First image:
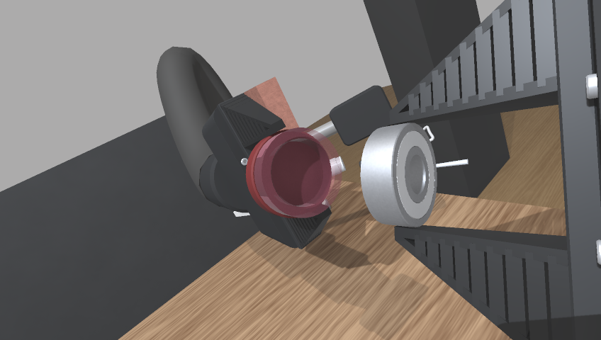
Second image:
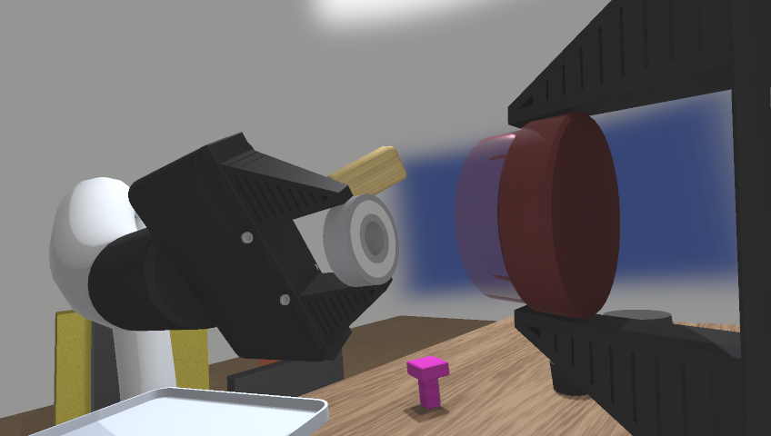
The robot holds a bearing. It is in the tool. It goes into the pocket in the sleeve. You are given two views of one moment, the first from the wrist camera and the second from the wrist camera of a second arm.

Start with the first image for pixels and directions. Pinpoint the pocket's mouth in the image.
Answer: [304, 172]
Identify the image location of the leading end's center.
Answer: [387, 175]
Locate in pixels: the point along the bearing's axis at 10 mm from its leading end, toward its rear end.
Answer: [414, 174]
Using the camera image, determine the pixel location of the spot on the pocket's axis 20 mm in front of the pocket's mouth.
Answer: [324, 170]
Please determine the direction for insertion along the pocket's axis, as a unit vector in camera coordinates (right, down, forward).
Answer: [-0.45, 0.05, 0.89]
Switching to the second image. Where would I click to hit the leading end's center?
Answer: [375, 238]
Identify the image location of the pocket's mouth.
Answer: [502, 217]
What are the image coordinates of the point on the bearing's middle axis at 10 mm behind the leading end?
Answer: [355, 242]
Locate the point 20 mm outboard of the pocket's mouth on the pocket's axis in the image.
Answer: [448, 218]
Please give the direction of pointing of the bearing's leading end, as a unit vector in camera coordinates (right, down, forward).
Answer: [0.83, -0.18, -0.52]
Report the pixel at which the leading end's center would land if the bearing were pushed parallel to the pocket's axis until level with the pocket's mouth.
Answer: [494, 241]
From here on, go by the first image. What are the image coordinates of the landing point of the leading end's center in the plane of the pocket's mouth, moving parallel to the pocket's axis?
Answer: [317, 178]
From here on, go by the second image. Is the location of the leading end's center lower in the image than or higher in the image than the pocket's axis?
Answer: Lower
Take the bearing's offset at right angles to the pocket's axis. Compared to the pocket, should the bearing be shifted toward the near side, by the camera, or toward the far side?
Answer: Toward the far side, 5.0 mm.
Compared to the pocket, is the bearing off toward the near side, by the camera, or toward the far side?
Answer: Toward the near side, 5.0 mm.
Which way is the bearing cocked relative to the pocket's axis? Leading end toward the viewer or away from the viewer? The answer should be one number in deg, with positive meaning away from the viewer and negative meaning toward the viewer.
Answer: 15
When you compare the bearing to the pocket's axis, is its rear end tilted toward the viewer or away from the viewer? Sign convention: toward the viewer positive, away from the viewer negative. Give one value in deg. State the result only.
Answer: 15
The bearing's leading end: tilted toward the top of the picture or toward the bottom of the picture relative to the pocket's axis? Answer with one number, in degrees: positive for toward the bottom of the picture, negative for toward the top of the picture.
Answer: -9
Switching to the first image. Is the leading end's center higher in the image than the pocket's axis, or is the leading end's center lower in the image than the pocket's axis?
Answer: Lower
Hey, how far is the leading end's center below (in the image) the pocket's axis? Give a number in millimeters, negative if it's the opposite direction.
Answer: 3.7
